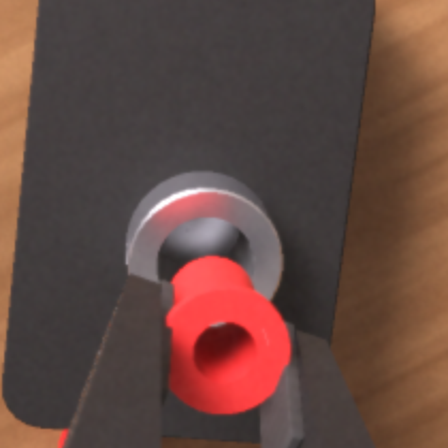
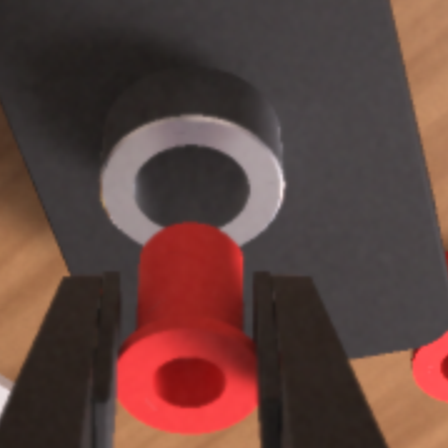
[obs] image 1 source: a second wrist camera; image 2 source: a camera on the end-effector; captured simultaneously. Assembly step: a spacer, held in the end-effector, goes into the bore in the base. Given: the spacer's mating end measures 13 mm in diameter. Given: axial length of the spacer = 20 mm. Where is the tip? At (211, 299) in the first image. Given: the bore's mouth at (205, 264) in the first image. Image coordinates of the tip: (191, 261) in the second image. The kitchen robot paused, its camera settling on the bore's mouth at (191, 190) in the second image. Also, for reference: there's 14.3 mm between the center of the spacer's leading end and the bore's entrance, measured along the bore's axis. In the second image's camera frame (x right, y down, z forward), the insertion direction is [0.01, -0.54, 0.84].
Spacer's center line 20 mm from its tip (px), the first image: (224, 351)
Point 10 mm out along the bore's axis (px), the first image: (210, 286)
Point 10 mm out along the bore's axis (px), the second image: (191, 241)
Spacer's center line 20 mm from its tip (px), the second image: (189, 381)
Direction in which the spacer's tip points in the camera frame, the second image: [0.01, -0.54, 0.84]
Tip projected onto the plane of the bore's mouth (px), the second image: (191, 187)
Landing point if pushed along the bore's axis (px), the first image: (204, 267)
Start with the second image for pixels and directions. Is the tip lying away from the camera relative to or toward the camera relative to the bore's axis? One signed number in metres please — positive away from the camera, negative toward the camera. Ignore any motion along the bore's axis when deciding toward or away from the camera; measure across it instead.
-0.0005
